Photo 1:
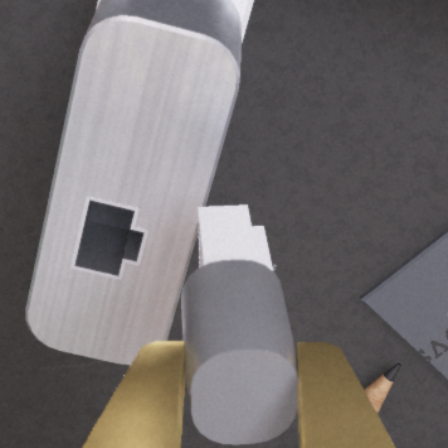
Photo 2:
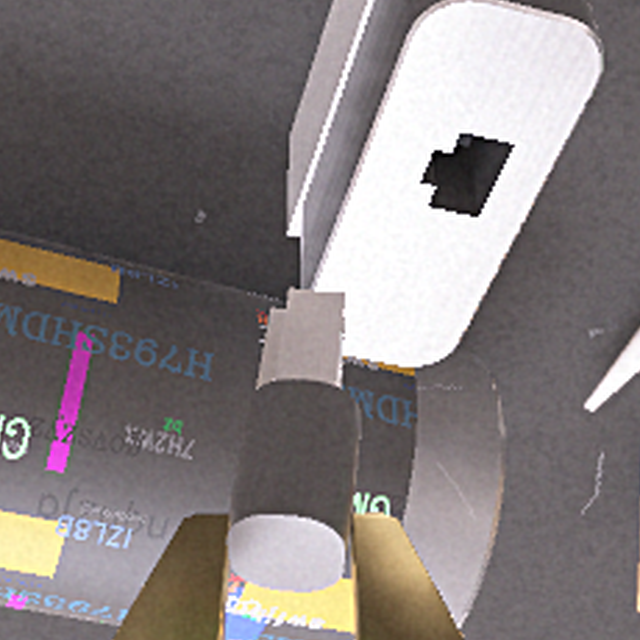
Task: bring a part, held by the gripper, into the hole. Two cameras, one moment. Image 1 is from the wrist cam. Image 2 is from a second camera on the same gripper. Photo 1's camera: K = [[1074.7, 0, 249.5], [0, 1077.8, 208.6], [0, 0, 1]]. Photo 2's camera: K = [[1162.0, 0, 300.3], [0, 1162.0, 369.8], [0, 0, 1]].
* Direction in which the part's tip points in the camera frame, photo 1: [-0.09, -0.48, 0.87]
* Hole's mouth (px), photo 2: [470, 176]
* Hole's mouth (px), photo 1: [104, 238]
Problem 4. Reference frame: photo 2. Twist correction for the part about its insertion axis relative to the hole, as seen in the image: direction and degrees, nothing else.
clockwise 15°
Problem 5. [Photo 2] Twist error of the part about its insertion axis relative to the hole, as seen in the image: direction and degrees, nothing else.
counterclockwise 15°
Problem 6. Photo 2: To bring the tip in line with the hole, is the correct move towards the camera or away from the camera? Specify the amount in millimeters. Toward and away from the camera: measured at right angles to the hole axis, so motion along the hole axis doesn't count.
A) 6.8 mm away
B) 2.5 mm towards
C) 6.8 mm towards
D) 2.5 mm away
C
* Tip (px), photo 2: [317, 325]
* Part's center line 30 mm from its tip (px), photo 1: [242, 380]
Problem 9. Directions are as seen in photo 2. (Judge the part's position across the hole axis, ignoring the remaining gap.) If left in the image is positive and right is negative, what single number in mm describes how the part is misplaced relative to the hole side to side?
+19.7 mm
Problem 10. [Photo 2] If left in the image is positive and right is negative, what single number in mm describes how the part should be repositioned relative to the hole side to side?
-19.7 mm
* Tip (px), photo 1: [223, 242]
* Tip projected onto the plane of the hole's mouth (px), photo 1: [226, 186]
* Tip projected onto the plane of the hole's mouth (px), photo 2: [316, 231]
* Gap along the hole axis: 17.0 mm
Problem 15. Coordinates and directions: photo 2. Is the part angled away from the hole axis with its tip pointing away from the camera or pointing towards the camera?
Away
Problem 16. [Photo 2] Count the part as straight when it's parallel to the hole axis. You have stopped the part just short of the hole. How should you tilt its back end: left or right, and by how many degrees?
Right, 5°
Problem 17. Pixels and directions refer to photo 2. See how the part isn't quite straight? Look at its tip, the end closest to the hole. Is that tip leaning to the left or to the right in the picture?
Right
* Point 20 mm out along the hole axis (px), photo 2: [486, 288]
